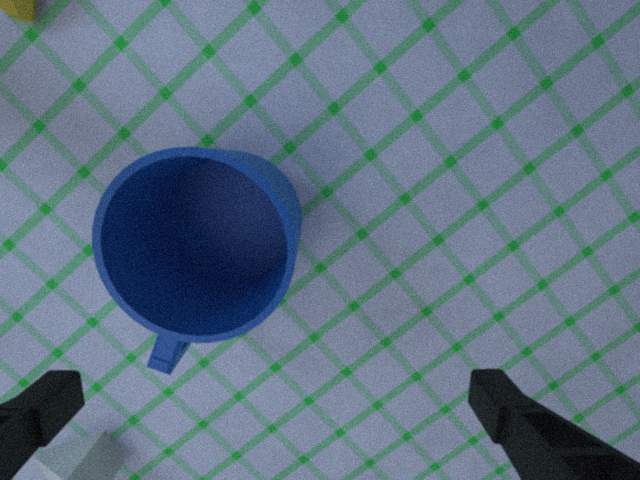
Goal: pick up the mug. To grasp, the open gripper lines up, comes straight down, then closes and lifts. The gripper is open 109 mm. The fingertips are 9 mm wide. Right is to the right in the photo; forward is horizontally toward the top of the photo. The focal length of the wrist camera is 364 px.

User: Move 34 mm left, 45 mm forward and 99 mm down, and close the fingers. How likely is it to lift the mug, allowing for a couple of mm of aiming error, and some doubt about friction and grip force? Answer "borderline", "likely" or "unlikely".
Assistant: borderline

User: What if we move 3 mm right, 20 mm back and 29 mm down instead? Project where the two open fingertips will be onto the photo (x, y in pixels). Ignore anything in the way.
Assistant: (147, 388) and (439, 387)
